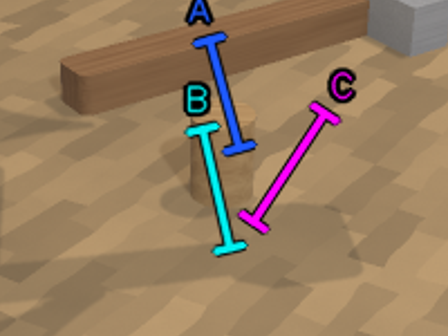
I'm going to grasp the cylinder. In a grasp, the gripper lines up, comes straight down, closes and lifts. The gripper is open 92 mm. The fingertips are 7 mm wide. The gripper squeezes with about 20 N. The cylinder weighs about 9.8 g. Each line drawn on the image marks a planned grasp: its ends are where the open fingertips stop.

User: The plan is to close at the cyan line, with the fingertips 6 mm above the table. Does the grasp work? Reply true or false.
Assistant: true
